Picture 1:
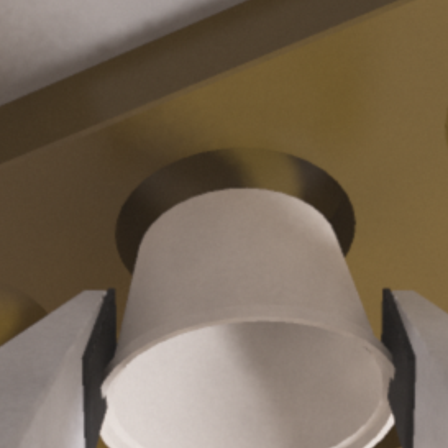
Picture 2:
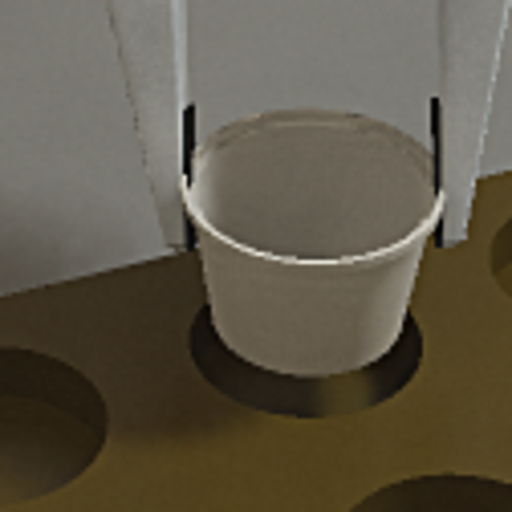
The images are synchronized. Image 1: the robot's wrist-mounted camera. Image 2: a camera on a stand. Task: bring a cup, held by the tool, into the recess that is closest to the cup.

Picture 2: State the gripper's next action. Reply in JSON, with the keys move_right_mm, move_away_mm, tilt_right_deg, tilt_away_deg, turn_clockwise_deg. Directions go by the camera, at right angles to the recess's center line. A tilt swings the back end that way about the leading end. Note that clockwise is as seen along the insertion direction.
{"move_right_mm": -0.1, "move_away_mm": -0.6, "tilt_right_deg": 0, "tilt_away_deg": 0, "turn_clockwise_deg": 0}
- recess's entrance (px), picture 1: (236, 235)
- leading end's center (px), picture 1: (238, 258)
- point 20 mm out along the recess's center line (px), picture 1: (243, 329)
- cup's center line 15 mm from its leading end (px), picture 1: (243, 331)
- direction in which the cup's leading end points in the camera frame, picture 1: [-0.06, -0.64, 0.76]
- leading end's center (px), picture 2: (307, 314)
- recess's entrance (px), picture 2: (305, 340)
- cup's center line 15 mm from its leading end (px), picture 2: (309, 248)
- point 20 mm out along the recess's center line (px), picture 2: (309, 253)
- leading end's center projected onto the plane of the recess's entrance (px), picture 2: (306, 338)
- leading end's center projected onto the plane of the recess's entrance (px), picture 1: (236, 233)

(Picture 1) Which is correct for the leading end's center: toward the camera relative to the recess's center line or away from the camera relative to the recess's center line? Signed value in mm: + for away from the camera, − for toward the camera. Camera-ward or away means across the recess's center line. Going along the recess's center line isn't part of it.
-0.6

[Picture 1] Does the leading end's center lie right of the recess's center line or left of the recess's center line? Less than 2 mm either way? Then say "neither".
neither
